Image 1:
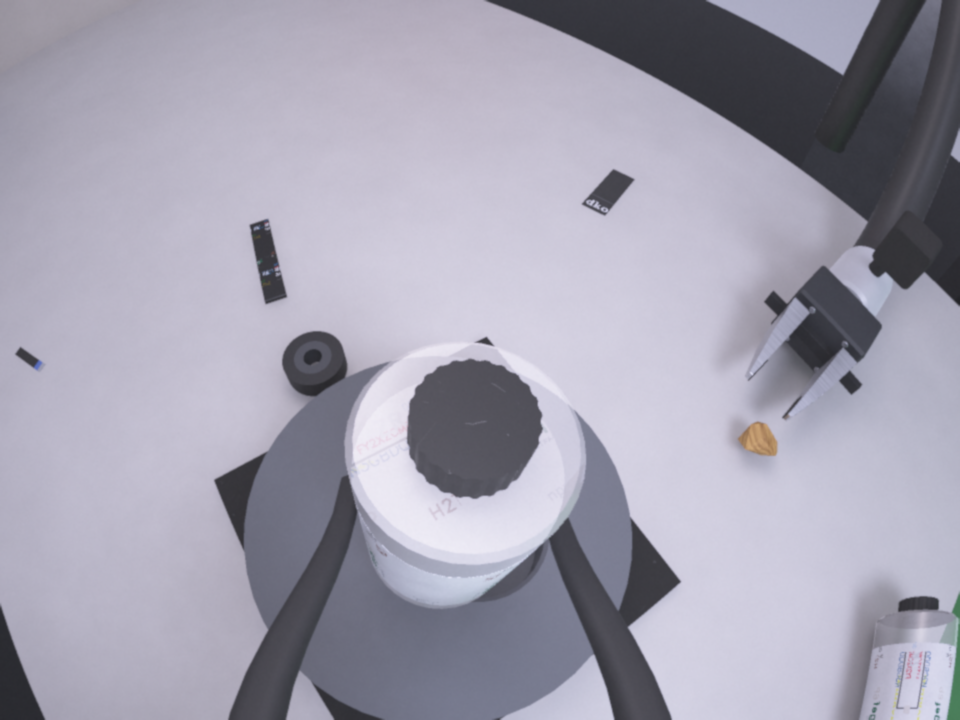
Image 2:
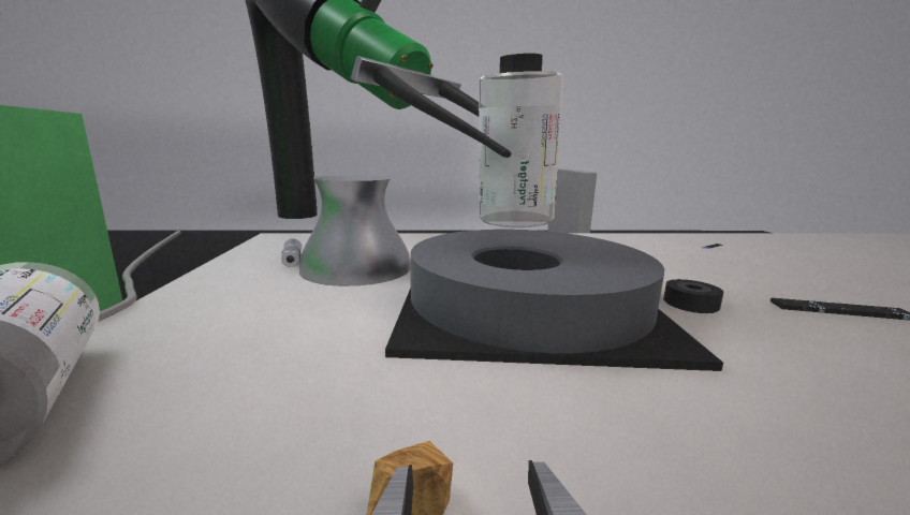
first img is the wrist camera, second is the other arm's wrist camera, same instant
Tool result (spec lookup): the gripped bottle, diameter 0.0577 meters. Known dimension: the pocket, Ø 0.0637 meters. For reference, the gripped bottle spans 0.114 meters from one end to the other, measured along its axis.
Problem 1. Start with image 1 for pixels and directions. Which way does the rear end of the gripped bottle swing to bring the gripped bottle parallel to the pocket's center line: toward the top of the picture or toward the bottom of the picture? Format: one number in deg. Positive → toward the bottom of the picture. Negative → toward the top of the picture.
0
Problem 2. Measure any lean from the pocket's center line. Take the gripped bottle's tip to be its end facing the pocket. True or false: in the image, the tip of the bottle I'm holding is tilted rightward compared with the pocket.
False
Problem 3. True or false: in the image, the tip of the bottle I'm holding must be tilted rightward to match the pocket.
True
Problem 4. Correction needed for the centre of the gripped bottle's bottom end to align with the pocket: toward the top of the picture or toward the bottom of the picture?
up
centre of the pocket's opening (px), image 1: (477, 530)
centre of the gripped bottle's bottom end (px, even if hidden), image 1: (438, 540)
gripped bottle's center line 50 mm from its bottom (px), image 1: (449, 505)
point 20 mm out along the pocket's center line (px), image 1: (479, 519)
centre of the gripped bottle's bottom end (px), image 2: (515, 218)
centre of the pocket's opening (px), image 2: (516, 256)
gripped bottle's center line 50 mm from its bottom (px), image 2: (518, 153)
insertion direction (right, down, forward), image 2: [-0.02, 0.96, 0.27]
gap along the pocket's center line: 25.5 mm
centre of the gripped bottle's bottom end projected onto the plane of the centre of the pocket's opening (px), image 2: (513, 250)
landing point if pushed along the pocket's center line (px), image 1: (439, 552)
